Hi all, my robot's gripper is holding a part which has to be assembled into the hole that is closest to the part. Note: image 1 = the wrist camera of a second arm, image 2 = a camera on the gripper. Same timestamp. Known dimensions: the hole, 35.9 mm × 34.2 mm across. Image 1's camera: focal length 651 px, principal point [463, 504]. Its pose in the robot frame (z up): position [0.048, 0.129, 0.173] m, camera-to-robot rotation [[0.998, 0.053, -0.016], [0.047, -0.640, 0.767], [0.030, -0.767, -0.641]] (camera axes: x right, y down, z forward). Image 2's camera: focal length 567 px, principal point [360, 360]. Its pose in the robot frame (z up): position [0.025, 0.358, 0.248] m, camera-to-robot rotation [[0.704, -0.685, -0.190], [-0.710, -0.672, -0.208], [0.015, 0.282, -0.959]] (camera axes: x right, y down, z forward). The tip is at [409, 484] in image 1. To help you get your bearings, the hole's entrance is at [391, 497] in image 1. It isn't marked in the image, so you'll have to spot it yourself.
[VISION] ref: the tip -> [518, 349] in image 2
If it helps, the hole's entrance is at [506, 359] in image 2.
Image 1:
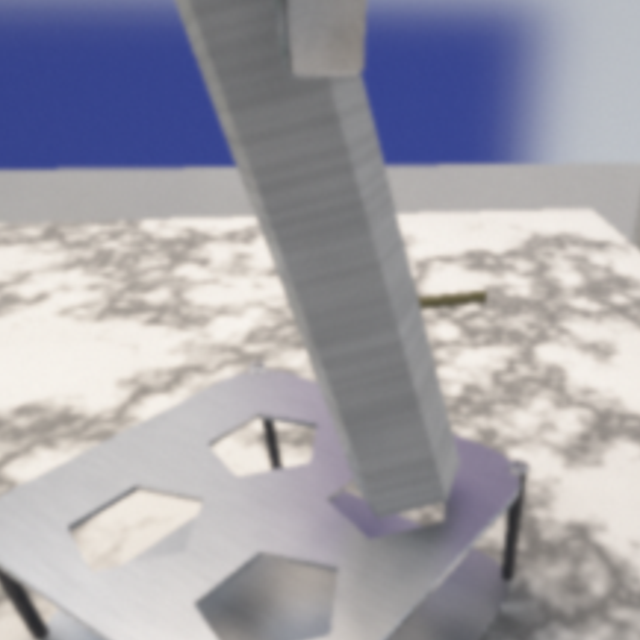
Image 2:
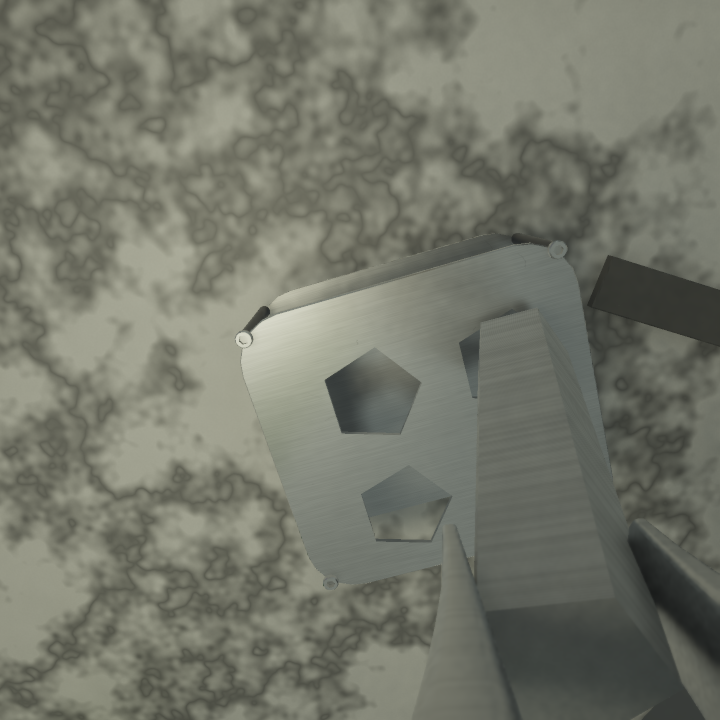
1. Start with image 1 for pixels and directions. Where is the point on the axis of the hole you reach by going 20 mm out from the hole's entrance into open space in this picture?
[388, 442]
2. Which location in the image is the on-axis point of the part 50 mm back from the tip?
[358, 322]
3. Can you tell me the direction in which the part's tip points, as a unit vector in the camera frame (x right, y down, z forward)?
[0.21, 0.79, 0.57]
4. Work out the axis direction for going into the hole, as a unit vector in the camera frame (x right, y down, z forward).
[-0.03, 0.77, 0.64]
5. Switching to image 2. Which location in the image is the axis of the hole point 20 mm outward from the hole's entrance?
[522, 376]
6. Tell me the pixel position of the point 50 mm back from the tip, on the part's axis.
[528, 419]
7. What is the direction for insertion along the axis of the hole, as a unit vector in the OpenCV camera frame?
[-0.01, -0.28, 0.96]
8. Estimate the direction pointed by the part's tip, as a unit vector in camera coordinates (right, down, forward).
[0.20, -0.40, 0.90]
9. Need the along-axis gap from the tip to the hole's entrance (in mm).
4.3 mm
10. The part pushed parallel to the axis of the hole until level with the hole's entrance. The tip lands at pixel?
[514, 346]
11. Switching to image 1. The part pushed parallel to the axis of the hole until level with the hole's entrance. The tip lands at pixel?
[409, 495]
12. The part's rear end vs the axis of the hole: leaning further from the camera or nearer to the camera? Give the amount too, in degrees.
Further, 5.4 degrees
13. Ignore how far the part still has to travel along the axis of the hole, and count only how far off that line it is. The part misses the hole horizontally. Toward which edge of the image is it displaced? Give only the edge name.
right
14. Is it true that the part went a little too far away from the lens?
Yes
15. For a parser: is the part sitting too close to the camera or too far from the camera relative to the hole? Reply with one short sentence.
It is too far from the camera.
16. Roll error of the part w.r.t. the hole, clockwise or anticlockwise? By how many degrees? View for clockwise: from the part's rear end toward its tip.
Clockwise, 14.4 degrees
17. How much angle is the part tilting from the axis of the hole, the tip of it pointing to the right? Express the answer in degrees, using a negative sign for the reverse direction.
13.2
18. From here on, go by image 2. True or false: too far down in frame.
False
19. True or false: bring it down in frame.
True
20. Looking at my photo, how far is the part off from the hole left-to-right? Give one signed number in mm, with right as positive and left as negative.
+2.7 mm
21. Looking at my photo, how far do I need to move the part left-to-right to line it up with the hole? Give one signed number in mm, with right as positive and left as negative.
-2.7 mm
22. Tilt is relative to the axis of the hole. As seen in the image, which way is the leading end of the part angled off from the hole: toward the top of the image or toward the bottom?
top
